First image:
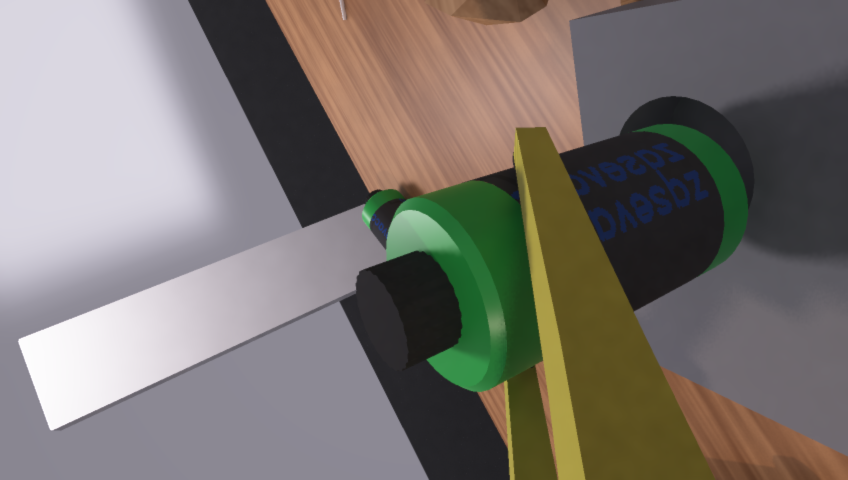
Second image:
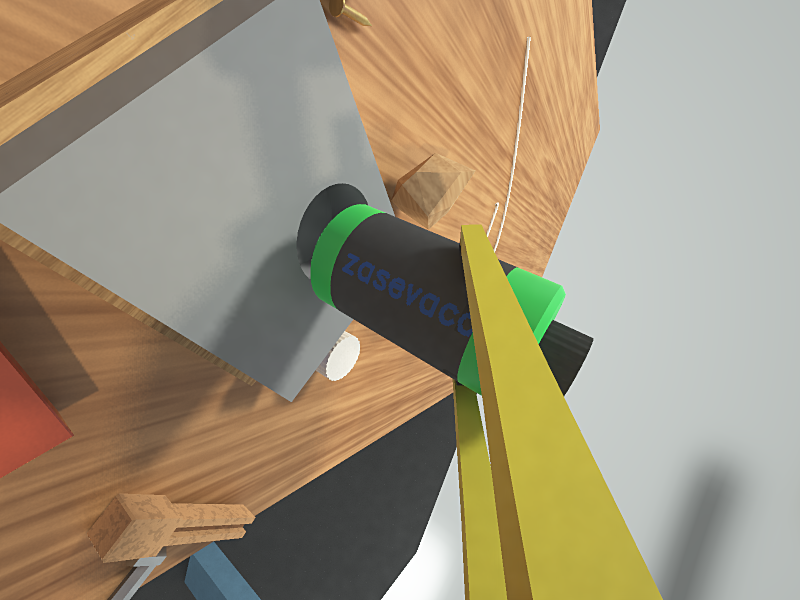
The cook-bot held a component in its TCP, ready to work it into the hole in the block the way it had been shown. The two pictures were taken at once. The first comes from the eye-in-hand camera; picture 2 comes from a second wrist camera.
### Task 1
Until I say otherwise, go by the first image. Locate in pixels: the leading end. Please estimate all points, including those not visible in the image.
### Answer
(673, 199)

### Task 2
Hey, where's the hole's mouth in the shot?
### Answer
(676, 171)

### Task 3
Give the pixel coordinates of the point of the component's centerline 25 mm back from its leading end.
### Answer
(611, 224)

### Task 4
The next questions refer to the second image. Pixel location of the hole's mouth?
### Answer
(337, 236)

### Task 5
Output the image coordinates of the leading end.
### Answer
(346, 253)

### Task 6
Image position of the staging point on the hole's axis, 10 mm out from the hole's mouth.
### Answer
(355, 242)

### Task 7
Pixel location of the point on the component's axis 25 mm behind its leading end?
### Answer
(396, 279)

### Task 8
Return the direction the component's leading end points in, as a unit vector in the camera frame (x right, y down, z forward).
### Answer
[-0.81, -0.43, 0.41]

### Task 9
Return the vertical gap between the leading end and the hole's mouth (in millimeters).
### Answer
13 mm

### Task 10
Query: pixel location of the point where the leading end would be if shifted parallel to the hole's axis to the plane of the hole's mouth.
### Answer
(324, 245)

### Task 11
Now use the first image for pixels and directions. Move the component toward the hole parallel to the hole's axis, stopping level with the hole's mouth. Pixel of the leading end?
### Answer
(702, 183)

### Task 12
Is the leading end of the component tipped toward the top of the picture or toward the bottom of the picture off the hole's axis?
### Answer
Down

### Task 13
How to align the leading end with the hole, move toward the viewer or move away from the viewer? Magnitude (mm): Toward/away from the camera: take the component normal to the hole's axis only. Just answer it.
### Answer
Away, 5 mm

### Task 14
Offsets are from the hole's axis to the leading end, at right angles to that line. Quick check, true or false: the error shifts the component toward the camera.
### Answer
True

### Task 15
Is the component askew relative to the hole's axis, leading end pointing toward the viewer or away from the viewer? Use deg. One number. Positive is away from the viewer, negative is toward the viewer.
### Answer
+5

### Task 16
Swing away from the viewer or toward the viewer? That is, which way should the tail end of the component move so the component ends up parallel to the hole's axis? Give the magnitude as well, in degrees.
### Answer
Away, 5°
